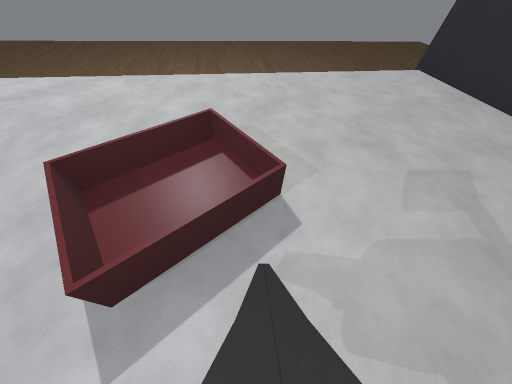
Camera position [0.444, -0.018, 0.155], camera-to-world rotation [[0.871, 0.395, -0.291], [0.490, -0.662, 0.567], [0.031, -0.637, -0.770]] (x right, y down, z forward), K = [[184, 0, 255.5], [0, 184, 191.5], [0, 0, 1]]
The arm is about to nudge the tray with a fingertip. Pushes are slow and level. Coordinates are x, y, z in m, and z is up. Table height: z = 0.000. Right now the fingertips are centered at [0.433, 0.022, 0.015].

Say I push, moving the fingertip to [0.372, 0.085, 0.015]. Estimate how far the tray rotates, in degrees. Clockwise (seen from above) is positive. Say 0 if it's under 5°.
-16

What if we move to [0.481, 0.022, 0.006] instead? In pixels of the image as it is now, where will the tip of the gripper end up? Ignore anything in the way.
[323, 312]
